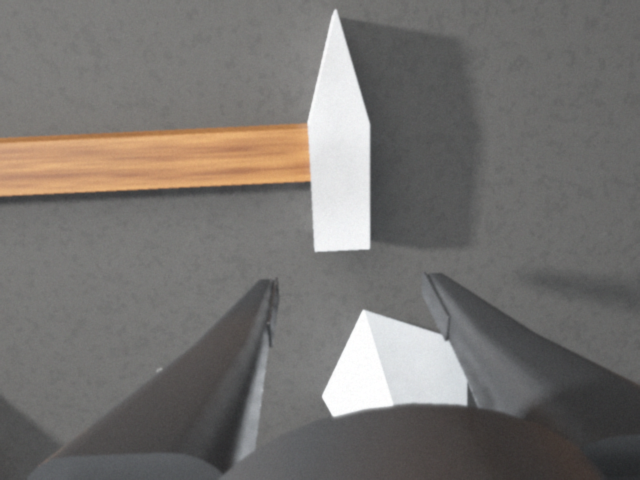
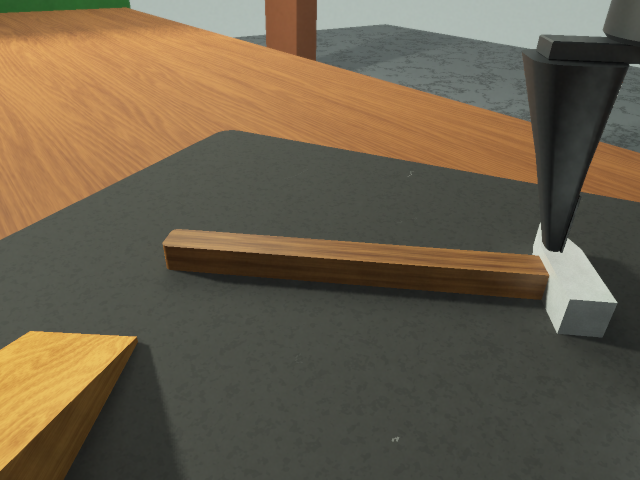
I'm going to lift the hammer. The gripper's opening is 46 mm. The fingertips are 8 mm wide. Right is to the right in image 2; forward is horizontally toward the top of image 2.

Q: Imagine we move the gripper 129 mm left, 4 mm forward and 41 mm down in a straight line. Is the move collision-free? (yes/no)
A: yes
